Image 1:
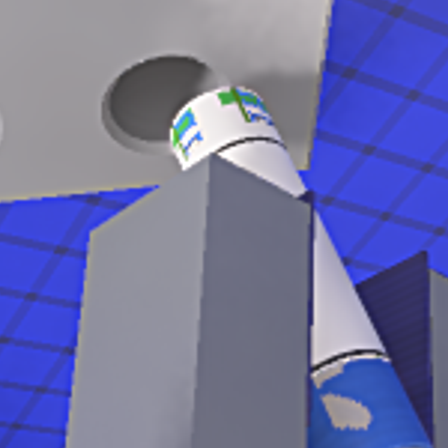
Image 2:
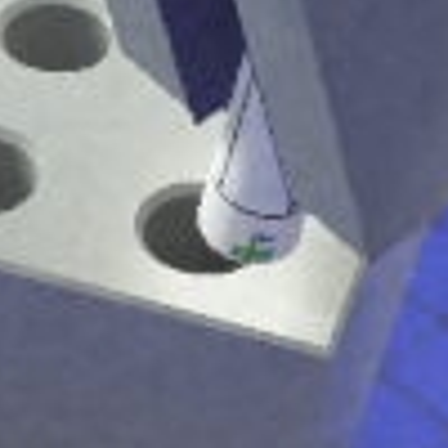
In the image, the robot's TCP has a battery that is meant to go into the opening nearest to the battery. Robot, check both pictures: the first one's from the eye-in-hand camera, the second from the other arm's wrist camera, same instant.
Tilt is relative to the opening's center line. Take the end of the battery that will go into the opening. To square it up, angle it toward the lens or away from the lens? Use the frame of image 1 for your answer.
Away from the lens
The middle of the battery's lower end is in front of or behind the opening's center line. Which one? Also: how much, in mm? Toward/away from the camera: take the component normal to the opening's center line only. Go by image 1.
behind, 2 mm
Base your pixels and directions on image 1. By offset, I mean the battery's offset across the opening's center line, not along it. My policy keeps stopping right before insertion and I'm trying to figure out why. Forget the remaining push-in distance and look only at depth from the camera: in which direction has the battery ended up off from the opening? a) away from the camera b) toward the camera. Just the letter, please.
a
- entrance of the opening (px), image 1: (167, 106)
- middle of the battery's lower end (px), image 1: (216, 121)
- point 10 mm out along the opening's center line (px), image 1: (184, 174)
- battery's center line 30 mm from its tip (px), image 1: (322, 350)
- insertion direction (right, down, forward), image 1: [-0.23, -0.79, 0.58]
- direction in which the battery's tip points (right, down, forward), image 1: [-0.36, -0.80, 0.48]
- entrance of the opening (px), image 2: (203, 227)
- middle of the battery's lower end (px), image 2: (248, 226)
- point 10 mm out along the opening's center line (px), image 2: (209, 153)
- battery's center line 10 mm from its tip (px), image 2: (269, 160)
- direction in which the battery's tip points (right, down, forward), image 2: [-0.17, 0.72, 0.67]
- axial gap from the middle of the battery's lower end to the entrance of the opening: 2 mm
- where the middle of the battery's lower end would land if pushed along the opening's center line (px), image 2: (247, 242)
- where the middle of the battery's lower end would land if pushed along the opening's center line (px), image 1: (212, 106)
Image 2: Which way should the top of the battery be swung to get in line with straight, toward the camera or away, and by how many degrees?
Away from the camera, 6°
